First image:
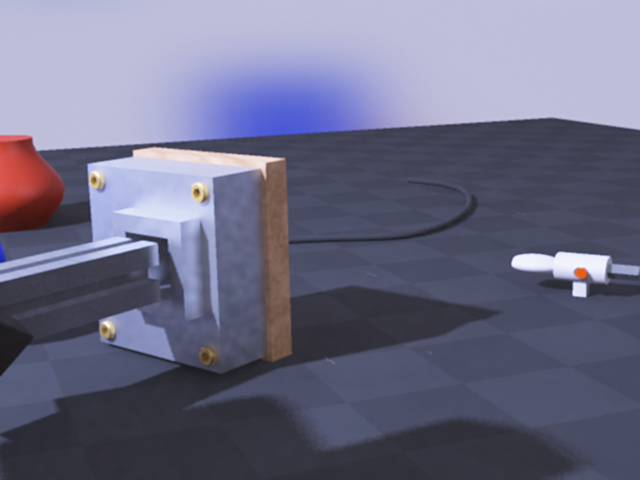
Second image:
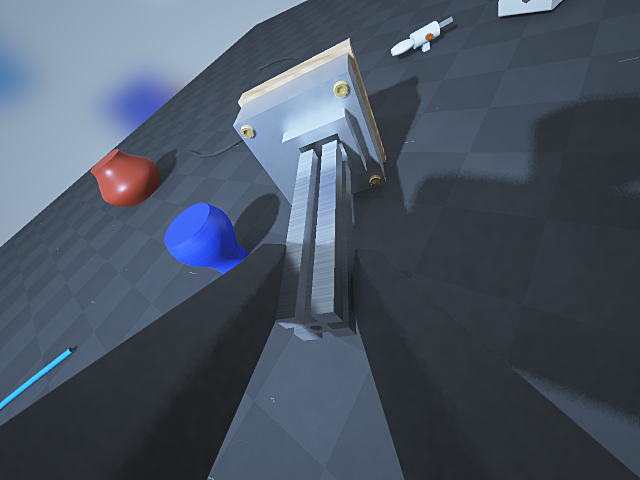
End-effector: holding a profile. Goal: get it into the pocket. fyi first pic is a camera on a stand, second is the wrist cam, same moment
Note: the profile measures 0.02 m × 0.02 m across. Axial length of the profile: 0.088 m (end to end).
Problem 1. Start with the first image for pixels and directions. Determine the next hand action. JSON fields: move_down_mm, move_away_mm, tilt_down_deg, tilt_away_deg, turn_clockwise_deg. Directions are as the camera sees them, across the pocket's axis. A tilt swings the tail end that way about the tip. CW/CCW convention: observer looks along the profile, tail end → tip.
{"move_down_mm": -0.2, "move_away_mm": -0.1, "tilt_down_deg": 0, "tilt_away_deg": 0, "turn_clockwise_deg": 0}
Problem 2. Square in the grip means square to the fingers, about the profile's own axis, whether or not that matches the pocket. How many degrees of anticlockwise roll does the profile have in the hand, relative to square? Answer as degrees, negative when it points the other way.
27
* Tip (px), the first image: x=139, y=268
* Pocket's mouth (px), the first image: x=148, y=265
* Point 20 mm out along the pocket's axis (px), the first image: x=102, y=277
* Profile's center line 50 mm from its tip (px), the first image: x=14, y=301
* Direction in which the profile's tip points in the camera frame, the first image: [0.62, -0.18, 0.76]
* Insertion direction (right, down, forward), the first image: [0.62, -0.18, 0.76]
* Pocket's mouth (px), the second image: x=325, y=157
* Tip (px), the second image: x=325, y=162
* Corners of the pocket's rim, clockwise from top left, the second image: x=298, y=148, x=337, y=133, x=352, y=166, x=316, y=179
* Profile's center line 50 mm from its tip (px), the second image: x=321, y=236
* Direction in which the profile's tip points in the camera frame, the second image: [0.05, -0.78, 0.62]
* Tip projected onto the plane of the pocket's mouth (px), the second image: x=326, y=158
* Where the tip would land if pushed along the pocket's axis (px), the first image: x=148, y=266
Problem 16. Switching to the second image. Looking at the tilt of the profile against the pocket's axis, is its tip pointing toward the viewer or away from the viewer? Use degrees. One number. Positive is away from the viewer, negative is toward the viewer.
0
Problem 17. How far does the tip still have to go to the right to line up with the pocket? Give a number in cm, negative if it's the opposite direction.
-0.01
